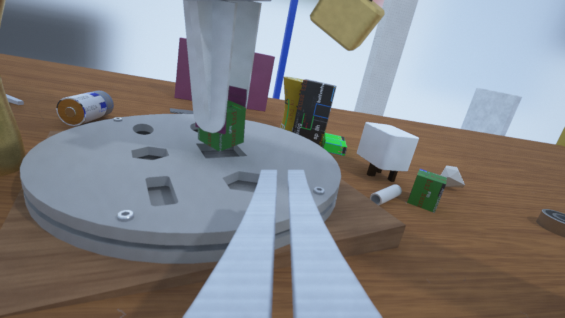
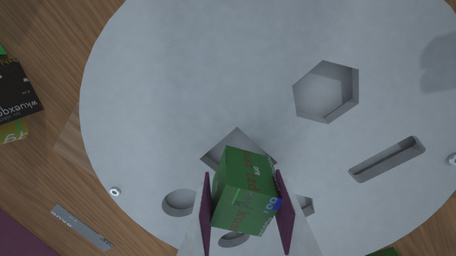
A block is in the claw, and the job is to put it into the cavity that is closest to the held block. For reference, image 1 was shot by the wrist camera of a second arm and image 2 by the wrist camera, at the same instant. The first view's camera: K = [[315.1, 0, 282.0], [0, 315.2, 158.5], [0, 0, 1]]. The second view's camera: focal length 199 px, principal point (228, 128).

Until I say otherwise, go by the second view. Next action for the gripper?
Swing the block's tail end 7° to the left and 3° further from the camera, pivoting on its leading end. Twist it 25° clockwise, as seen from its tail end. Then slide it straight in.
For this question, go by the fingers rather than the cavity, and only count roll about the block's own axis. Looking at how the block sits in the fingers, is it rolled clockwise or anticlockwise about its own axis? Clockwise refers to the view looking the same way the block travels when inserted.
clockwise
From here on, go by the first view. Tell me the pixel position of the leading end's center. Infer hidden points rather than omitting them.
(221, 141)
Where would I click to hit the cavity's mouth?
(221, 149)
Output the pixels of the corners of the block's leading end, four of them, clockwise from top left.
(197, 139), (222, 131), (243, 142), (219, 151)
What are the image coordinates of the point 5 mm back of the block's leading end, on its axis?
(221, 134)
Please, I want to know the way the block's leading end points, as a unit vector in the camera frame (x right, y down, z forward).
[-0.12, 0.87, 0.48]
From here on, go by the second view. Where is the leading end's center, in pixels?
(240, 169)
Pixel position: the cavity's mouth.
(237, 160)
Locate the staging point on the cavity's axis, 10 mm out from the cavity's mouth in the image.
(236, 173)
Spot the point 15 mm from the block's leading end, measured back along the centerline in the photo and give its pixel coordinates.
(242, 191)
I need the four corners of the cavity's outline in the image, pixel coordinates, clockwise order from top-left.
(199, 159), (237, 126), (277, 162), (238, 189)
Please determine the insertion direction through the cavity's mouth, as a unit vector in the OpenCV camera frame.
[0.12, -0.49, 0.86]
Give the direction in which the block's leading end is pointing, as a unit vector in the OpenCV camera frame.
[0.00, -0.46, 0.89]
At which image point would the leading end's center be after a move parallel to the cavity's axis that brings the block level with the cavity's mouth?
(241, 160)
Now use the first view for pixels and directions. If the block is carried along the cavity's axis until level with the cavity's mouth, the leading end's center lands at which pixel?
(220, 150)
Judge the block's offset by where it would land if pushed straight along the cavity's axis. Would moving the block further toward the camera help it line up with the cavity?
No
